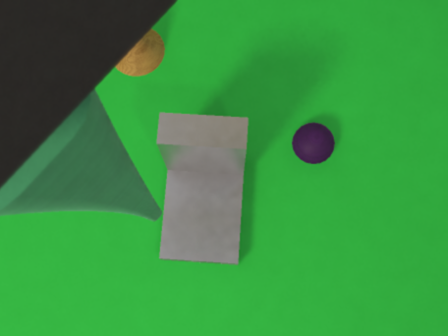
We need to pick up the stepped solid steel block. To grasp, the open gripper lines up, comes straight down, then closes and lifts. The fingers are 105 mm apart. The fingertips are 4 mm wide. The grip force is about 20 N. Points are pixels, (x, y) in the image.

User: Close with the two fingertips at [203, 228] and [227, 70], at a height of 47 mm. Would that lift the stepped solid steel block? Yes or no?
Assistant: Yes
